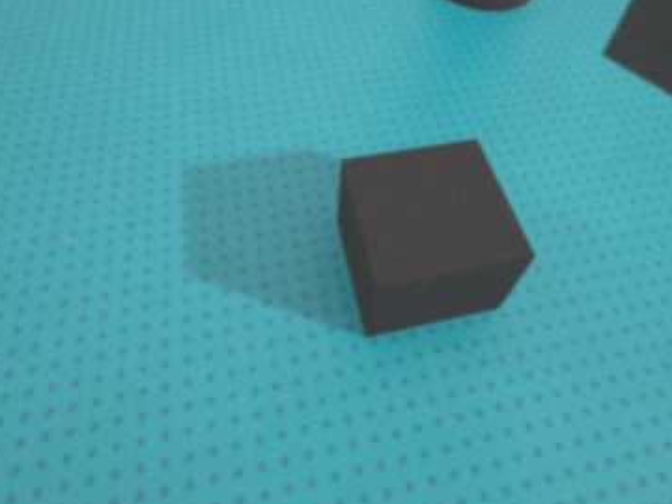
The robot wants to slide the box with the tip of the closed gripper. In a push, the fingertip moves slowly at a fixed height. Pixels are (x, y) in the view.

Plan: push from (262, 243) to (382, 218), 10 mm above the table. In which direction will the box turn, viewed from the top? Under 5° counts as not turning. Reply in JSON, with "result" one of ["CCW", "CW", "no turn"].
{"result": "CW"}
